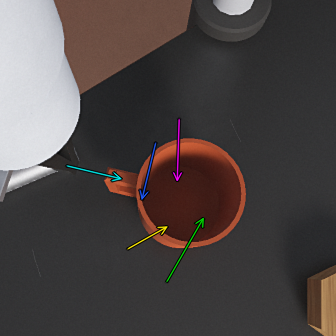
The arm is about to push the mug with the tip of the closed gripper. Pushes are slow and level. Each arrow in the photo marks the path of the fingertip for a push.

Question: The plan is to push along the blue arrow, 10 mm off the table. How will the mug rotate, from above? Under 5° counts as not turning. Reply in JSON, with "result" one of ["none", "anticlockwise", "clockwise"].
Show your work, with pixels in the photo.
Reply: The push goes from [155, 142] to [142, 198].
In the photo, it goes mostly down.
The center of mass is at [177, 198]. Projected to the push's height, it's at [175, 202].
The push's line passes left of the center of mass.
Pushing down, left of the center of mass, turns it counterclockwise.
Answer: {"result": "anticlockwise"}
